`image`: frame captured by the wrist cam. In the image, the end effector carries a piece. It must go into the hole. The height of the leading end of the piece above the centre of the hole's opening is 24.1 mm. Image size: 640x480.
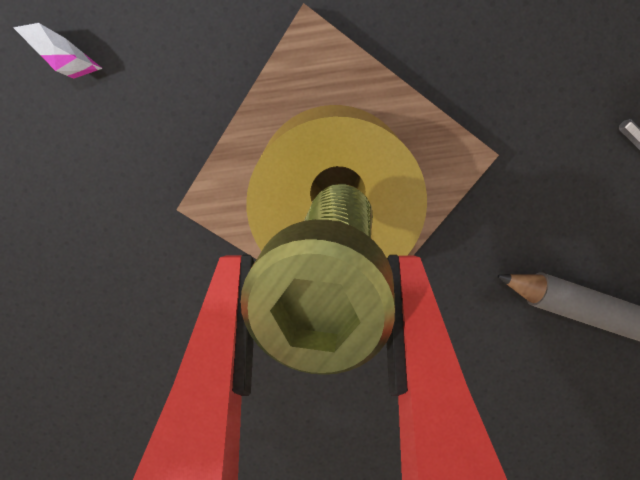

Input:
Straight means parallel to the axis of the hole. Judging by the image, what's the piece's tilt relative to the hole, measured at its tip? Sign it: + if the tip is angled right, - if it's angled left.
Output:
7°

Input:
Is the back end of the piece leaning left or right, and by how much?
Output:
Left, 7°

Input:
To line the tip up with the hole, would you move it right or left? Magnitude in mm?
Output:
Left, 0.4 mm

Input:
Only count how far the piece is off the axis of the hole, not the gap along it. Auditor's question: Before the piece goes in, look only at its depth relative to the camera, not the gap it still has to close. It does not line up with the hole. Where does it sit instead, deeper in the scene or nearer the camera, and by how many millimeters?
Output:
Nearer the camera, 0.8 mm

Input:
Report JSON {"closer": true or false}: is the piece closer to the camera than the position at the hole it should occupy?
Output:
{"closer": true}
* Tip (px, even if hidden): (341, 212)
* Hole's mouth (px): (337, 193)
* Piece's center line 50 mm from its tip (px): (322, 287)
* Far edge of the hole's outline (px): (341, 219)
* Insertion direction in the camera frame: [0.00, -0.38, 0.92]
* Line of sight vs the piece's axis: 20°
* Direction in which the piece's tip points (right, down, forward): [0.13, -0.38, 0.92]
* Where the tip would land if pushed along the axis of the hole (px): (338, 191)
